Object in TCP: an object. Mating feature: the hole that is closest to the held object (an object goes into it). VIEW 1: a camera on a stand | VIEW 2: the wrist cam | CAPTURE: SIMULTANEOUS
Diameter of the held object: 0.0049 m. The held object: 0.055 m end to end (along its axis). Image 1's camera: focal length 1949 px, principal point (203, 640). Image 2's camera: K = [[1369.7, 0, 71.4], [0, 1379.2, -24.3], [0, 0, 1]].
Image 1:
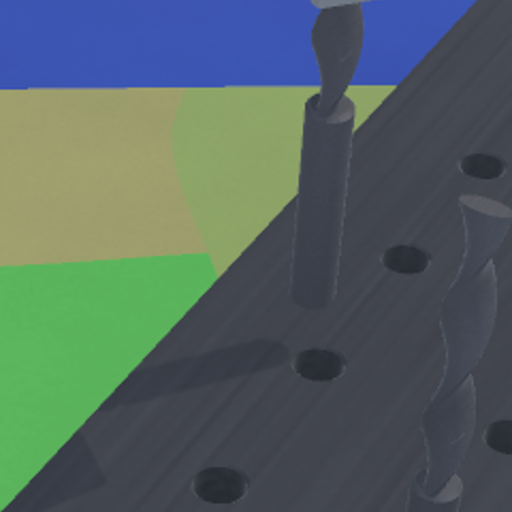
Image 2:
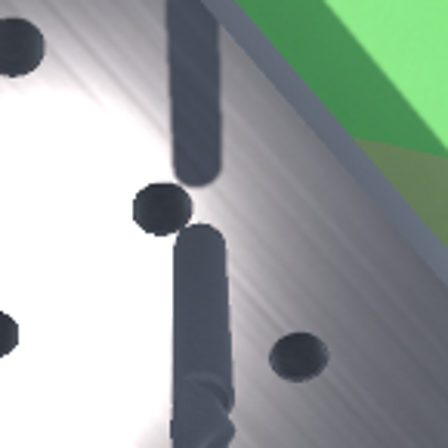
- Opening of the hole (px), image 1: (318, 363)
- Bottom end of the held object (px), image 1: (312, 296)
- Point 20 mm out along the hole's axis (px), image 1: (336, 207)
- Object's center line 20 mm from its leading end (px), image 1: (326, 144)
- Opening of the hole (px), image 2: (162, 209)
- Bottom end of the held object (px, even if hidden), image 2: (199, 244)
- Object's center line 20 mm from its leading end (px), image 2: (202, 365)
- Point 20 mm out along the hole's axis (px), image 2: (176, 328)
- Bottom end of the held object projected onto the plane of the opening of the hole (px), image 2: (193, 208)
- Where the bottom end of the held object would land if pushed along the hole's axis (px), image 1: (306, 345)

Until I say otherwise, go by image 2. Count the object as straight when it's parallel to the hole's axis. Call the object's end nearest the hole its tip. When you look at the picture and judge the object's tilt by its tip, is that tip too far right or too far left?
The tip is too far right.

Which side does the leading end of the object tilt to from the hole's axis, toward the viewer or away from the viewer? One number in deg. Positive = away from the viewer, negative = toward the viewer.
+3

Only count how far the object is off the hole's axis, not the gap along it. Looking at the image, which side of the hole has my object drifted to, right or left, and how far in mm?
Right, 3 mm

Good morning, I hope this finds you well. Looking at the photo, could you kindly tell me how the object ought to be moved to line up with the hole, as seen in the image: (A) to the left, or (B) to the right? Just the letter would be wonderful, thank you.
A
